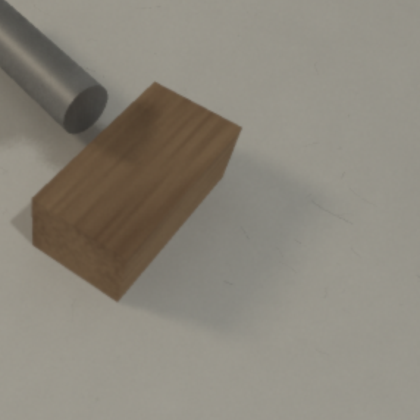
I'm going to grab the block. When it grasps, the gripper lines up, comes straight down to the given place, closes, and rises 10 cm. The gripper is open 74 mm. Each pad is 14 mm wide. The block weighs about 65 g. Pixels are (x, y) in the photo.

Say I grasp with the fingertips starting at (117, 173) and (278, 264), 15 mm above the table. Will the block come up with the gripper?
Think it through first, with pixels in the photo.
Way in: a finger hits the block at (110, 156).
Answer: No.
